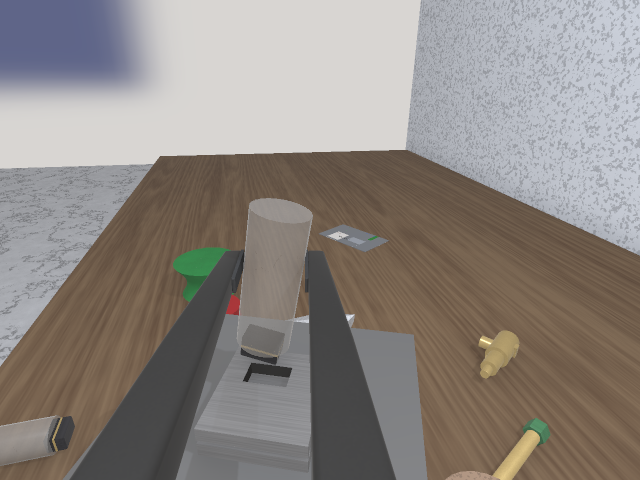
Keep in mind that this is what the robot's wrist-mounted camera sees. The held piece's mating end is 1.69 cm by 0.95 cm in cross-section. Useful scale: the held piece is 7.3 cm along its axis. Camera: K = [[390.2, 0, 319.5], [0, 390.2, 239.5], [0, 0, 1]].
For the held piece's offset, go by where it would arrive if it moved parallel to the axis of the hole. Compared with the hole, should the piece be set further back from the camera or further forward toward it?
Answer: Further forward

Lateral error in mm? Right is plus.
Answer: -2.4 mm

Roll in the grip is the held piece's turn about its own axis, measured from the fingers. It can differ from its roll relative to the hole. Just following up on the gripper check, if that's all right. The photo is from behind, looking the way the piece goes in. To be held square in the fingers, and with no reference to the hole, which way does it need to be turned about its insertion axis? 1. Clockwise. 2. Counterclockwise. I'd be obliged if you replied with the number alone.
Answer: 2

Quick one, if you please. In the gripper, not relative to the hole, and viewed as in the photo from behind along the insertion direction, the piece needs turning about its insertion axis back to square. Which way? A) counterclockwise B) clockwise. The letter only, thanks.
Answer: A

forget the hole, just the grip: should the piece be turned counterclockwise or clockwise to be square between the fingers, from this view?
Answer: counterclockwise

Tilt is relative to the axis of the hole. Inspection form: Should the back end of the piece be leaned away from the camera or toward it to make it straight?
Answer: The back end should be leaned 6° away from the camera.

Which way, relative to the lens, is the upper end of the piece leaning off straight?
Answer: Toward the lens

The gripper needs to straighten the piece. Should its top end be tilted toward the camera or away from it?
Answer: away

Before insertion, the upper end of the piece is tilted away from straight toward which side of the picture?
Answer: Right

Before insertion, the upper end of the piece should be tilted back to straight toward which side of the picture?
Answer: Left

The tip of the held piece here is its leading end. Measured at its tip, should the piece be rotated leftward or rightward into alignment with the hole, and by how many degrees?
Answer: Rightward, 8°
